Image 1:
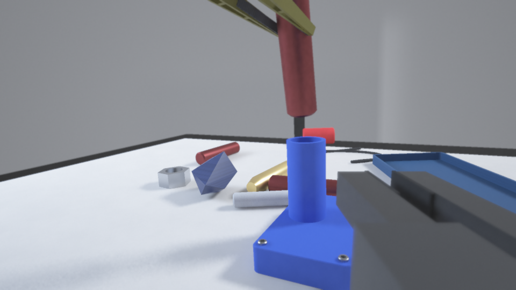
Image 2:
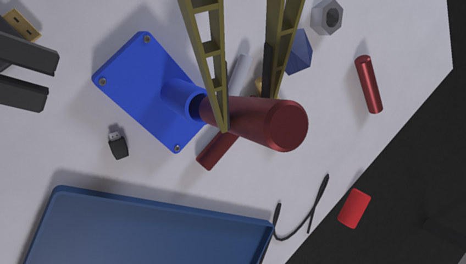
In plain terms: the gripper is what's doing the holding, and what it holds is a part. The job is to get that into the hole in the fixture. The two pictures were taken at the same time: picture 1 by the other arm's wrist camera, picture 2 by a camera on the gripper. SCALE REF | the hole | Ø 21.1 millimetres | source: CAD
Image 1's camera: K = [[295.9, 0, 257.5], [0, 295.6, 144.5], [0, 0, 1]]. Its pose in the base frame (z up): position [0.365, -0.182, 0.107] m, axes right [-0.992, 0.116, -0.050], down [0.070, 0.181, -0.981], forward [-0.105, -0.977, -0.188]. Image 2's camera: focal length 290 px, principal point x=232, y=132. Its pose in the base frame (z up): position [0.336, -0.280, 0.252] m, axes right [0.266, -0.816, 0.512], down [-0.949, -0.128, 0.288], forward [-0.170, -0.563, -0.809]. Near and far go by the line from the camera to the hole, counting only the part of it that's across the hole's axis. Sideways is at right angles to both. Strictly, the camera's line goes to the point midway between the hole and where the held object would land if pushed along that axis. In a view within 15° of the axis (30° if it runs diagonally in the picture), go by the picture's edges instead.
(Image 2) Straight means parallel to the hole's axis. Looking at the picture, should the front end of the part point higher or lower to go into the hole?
higher
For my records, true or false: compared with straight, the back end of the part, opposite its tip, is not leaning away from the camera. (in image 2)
True
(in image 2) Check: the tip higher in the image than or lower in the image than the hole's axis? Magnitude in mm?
higher, 2 mm
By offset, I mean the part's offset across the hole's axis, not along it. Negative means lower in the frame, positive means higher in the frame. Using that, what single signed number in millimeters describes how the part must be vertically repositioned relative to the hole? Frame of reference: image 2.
-2 mm
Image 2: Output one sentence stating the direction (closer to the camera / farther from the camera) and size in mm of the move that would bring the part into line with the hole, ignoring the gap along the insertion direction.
Move it 2 mm farther from the camera.
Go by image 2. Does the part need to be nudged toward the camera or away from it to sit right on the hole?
Away from it
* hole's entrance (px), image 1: x=305, y=139
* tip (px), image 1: x=302, y=113
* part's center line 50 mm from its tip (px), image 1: x=294, y=33
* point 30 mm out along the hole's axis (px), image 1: x=304, y=94
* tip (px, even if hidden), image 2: x=212, y=109
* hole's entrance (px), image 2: x=202, y=107
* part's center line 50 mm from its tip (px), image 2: x=244, y=116
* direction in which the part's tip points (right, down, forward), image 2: [-0.37, -0.14, 0.92]
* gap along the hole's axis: 18 mm
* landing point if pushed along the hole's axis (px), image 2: x=201, y=103
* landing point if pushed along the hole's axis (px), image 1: x=302, y=140
